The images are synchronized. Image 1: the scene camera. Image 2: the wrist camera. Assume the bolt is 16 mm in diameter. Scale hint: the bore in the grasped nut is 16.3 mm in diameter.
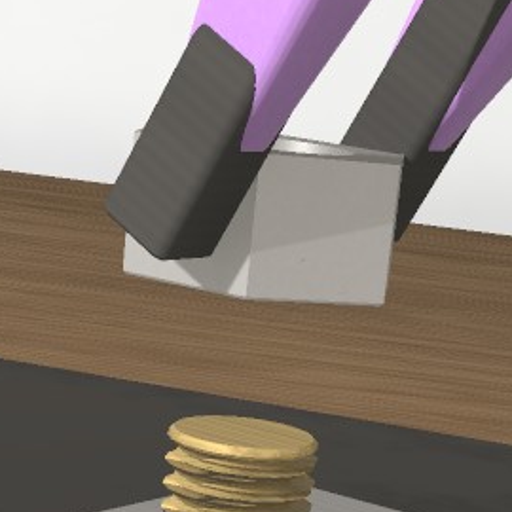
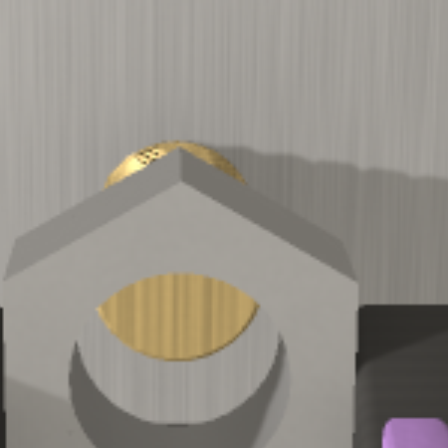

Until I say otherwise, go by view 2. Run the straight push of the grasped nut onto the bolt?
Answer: Yes. It's lined up and straight, so slide it straight on.
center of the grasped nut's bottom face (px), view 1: (259, 280)
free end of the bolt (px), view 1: (244, 431)
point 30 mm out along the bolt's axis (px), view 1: (274, 136)
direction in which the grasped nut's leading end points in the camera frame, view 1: [-0.12, 0.95, 0.29]
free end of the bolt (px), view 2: (177, 279)
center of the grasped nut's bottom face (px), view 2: (178, 329)
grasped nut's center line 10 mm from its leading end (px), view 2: (179, 366)
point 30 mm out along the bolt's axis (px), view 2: (178, 384)
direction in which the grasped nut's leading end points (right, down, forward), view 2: [-0.01, -0.31, 0.95]
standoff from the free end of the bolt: 15.7 mm
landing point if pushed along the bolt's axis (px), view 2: (177, 279)
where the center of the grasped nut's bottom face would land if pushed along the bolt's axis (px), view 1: (244, 431)
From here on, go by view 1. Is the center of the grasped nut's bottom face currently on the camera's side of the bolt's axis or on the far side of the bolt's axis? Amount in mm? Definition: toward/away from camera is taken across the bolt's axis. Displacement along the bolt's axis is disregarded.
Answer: 0.0 mm
